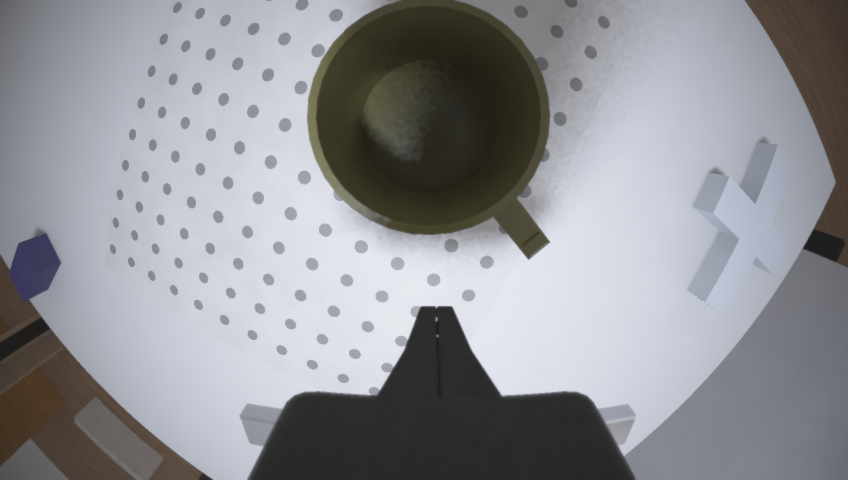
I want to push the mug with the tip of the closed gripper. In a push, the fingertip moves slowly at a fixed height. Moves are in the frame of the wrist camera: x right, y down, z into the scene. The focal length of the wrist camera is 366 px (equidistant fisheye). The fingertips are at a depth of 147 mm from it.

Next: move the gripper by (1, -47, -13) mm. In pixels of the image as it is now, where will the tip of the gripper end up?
(440, 189)

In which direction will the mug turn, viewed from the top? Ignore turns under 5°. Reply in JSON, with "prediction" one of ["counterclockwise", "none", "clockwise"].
{"prediction": "none"}
